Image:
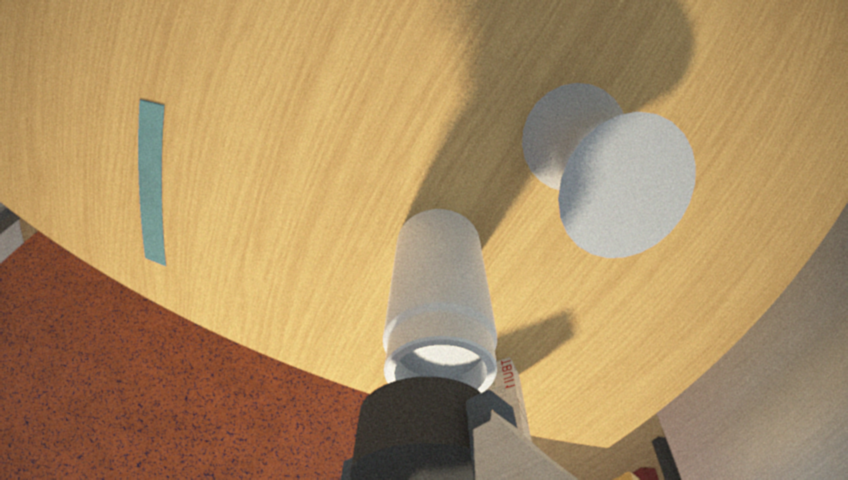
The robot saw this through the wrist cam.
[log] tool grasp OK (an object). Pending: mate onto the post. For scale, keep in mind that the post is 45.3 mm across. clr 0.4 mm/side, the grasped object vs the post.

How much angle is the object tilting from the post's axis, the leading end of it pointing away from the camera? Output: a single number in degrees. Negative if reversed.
6

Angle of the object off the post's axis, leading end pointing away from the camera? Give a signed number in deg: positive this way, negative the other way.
6

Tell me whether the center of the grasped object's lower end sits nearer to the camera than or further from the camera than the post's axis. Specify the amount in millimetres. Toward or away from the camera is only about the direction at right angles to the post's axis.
0.1 mm further

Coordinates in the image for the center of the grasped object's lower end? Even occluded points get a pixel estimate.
[426, 419]

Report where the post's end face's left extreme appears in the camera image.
[386, 375]

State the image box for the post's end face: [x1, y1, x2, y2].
[386, 339, 494, 405]

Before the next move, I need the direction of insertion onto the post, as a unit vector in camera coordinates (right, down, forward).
[0.02, -0.53, 0.85]

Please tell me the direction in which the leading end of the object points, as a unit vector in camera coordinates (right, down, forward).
[0.00, -0.44, 0.90]

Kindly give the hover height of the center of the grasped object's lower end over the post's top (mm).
20.7

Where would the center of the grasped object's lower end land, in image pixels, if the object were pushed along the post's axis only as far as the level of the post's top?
[426, 376]

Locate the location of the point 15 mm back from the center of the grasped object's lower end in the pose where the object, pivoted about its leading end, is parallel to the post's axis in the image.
[425, 455]
